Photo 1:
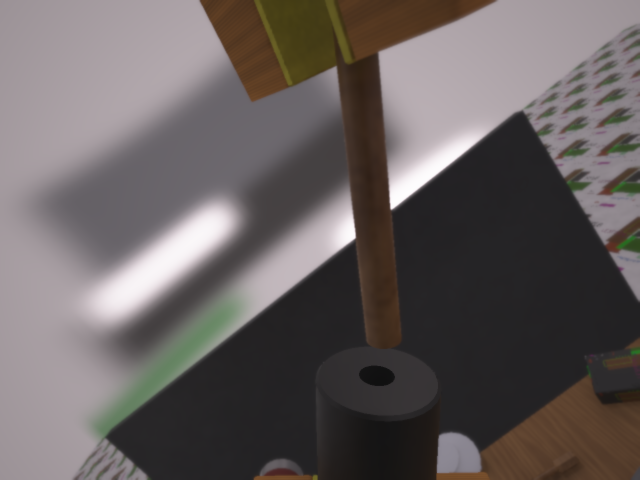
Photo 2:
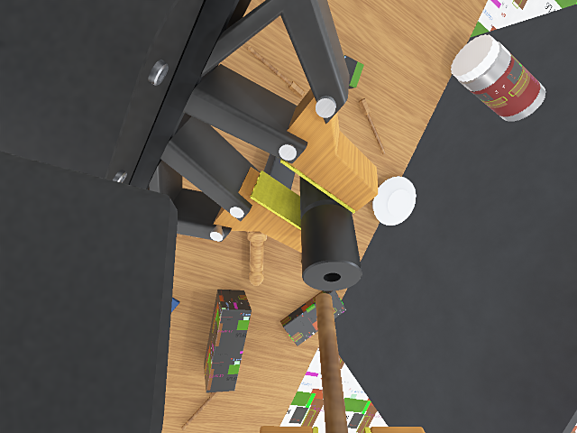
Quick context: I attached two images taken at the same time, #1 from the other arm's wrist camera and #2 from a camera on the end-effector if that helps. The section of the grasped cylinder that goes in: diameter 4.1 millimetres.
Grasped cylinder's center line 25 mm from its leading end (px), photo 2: (334, 409)
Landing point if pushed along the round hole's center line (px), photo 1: (382, 391)
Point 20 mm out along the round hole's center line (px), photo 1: (379, 226)
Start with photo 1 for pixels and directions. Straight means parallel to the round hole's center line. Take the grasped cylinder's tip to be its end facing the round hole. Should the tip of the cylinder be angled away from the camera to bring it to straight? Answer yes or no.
no
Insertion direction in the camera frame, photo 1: [0.02, 0.98, 0.19]
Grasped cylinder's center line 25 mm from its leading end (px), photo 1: (362, 119)
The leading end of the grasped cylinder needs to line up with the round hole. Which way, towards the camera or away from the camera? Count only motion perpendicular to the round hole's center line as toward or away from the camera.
Away
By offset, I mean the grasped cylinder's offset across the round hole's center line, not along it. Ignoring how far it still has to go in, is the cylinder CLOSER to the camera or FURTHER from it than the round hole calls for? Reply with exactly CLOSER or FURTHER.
CLOSER
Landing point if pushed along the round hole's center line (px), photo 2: (321, 273)
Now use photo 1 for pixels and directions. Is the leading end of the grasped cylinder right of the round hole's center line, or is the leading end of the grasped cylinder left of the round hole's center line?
Right
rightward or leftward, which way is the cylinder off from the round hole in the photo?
rightward
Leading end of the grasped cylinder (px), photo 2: (323, 298)
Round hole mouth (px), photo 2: (332, 277)
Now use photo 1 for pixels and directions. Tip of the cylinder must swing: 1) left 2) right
1
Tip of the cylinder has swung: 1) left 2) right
2
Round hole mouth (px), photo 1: (376, 375)
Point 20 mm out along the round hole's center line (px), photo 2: (339, 354)
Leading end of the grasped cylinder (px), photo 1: (383, 338)
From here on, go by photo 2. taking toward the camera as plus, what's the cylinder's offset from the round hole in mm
+2.2 mm
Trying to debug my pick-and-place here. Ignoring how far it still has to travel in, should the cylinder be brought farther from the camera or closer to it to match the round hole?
Farther
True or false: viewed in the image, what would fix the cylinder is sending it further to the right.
True
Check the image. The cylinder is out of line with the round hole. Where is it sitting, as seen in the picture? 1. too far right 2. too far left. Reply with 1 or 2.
2
